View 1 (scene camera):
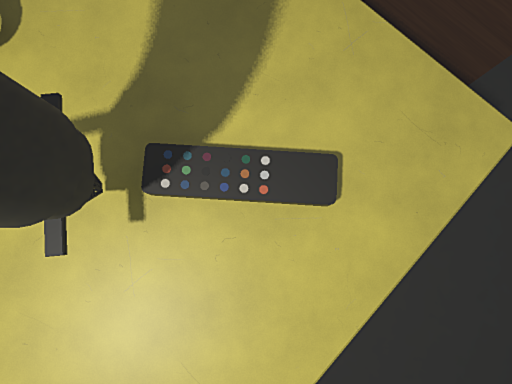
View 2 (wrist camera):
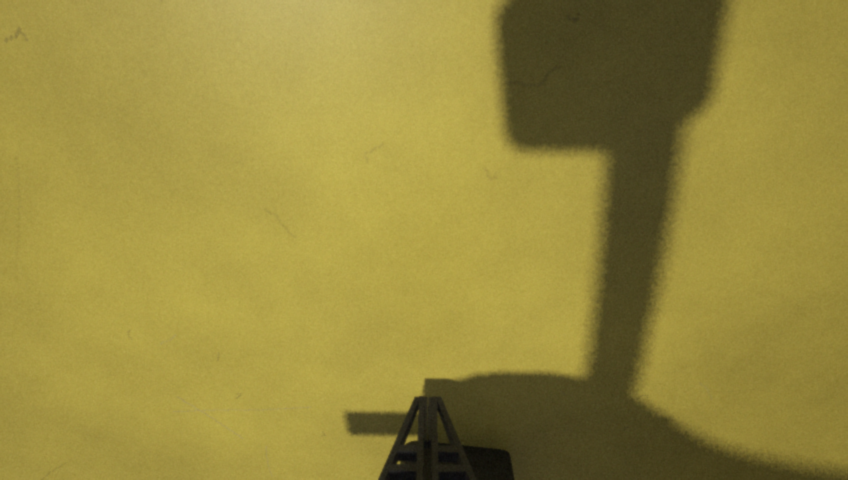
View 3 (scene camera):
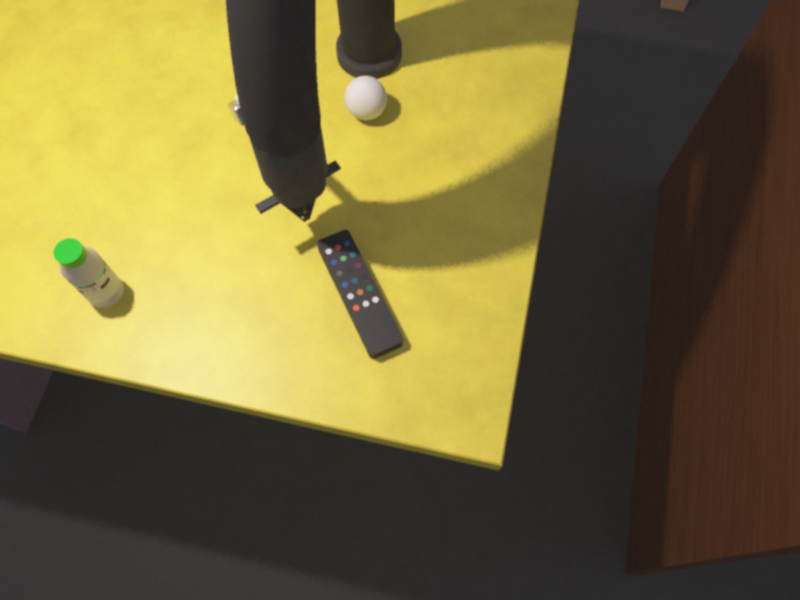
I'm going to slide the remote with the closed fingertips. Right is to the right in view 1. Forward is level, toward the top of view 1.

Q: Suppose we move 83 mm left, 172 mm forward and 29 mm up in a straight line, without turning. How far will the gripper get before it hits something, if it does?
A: All the way
